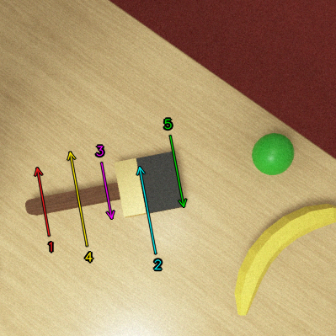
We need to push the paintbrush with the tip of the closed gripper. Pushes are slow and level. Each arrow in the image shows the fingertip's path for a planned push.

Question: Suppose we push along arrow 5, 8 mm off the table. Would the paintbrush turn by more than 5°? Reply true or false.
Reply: true
